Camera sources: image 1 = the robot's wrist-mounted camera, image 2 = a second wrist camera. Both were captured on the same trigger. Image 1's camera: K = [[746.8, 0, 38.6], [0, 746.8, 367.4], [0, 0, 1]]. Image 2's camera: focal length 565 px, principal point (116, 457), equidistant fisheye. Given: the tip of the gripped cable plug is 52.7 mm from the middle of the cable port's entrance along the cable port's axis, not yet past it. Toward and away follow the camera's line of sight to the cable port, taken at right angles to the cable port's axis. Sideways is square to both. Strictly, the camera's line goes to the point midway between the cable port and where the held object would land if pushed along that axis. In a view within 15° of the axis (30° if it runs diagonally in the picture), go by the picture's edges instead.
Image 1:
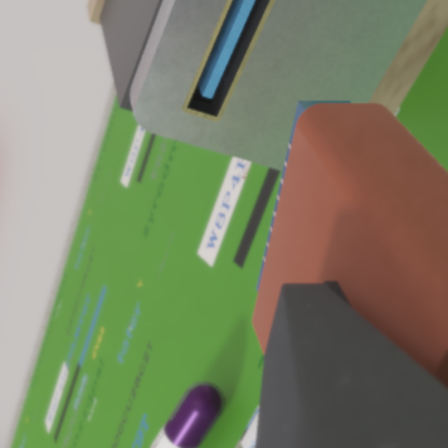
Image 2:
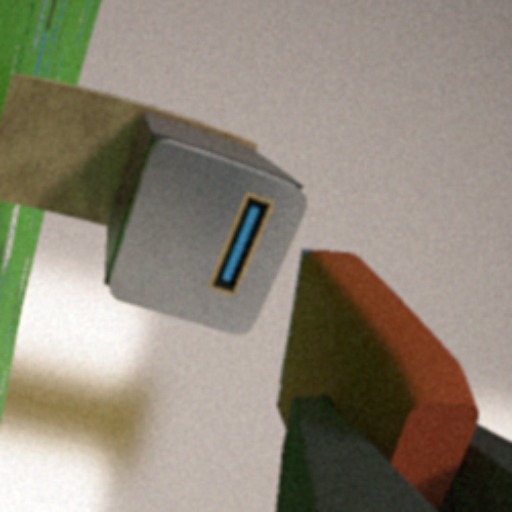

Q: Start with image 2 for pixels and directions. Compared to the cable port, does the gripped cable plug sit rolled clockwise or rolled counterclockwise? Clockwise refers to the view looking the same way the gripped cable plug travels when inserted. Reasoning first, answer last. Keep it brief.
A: Across its tip, its midline runs from (289, 318) to (321, 320)
Matched to the cable port, that would run from (291, 313) to (320, 324)
So it's rolled about 16° counterclockwise
Answer: Counterclockwise

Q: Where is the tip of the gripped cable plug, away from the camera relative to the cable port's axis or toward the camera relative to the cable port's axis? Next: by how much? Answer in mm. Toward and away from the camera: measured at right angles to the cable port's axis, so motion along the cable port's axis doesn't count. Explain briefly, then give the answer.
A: Image 2: tip at (306, 319), cable port at (240, 245)
Image 1: tip at (298, 202), cable port at (232, 42)
Let g be the gap along the axis, d the offset away from image 2's camera, and s the offset to the right in image 2
s ≈ 3.6 mm
In image 2 it looks 16.9 mm out along the axis: 0.37 g + 0.93 d - 0.03 s = 16.9
In image 1 it looks 21.2 mm out along the axis: 0.36 g - 0.93 d - 0.06 s = 21.2
Solving: g = 52.6 mm, d = -2.7 mm
Answer: Toward, 2.7 mm

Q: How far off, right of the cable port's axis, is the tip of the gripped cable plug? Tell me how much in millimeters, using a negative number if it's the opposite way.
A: 3.6

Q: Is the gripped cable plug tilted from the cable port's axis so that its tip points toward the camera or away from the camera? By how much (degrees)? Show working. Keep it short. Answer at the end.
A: If it were straight, the gripped cable plug would be seen about 31° from end-on
It's seen about 31° from end-on
Its rear end leans 31 - 31 = 0°
Answer: 0 degrees
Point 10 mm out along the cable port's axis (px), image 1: (244, 60)
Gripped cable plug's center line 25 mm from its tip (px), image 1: (362, 315)
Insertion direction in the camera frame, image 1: [0.00, -0.64, 0.77]
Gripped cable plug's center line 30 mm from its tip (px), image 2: (365, 418)
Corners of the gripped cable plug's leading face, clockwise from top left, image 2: (300, 247), (334, 250), (308, 382), (278, 381)
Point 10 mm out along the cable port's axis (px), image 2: (248, 258)
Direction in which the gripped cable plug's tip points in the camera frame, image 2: [0.00, -0.64, 0.77]
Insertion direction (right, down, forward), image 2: [0.00, -0.64, 0.77]
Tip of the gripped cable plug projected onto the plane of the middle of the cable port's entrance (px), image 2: (247, 230)
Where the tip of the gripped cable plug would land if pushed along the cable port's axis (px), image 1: (221, 66)
